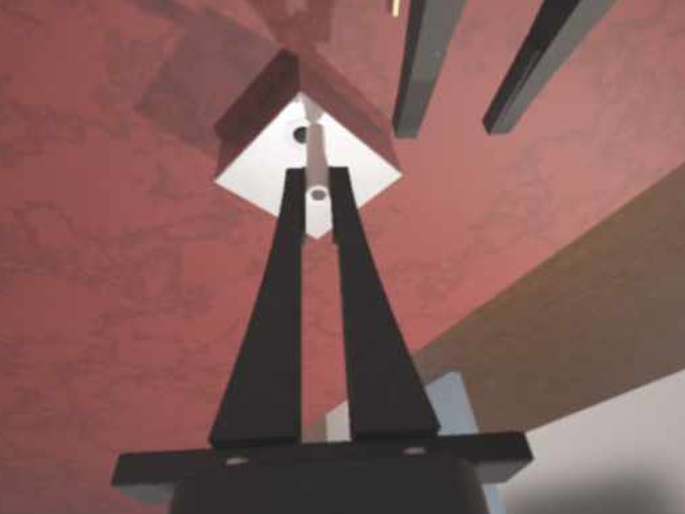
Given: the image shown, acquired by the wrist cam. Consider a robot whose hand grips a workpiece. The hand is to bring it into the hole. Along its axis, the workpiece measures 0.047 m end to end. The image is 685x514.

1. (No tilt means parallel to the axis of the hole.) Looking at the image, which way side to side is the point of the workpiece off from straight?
Right
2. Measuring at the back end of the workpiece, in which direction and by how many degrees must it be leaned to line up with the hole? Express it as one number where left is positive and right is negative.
-3°
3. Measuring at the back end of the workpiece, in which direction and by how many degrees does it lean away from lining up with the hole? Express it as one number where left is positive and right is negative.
+3°
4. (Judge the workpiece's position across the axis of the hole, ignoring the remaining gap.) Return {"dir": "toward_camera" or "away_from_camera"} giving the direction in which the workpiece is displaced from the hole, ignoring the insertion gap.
{"dir": "toward_camera"}
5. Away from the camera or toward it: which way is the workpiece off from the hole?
toward
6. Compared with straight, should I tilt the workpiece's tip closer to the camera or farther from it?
Closer to the camera.
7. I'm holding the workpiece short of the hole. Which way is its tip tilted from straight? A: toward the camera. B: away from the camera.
B
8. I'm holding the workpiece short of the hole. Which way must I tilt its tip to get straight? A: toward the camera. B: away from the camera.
A
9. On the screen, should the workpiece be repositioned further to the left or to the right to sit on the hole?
It should be repositioned further to the left.
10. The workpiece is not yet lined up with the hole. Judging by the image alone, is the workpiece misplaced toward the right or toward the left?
Toward the right
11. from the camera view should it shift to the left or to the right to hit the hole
to the left
